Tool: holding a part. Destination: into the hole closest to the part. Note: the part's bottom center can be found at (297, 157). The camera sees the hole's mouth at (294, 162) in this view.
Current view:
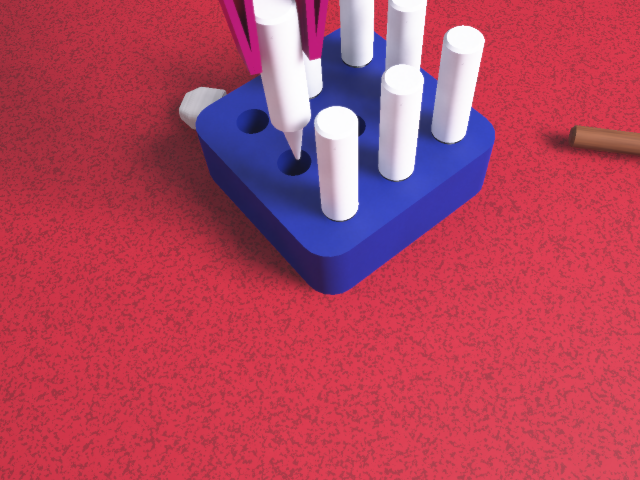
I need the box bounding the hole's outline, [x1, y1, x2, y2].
[277, 148, 311, 175]
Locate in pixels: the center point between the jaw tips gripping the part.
(278, 54)
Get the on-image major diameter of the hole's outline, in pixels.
34 px
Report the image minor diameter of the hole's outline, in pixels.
27 px
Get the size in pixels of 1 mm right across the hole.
2.7
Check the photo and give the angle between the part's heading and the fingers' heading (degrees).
14°
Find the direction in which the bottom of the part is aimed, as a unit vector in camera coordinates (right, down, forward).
[0.07, 0.50, 0.86]
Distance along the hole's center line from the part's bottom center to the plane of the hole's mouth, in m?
0.0132 m
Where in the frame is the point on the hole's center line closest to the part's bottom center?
(291, 138)
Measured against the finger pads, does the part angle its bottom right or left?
right
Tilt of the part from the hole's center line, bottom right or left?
right
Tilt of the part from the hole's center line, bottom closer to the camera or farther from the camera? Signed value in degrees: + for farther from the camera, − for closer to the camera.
1
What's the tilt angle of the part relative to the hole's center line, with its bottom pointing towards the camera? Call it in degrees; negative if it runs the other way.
-1
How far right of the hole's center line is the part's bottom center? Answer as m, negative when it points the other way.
0.0015
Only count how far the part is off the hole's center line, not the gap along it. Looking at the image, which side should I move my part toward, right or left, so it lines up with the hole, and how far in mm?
Left, 1.5 mm
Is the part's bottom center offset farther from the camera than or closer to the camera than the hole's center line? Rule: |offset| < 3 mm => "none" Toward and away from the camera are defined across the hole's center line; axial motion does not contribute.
closer
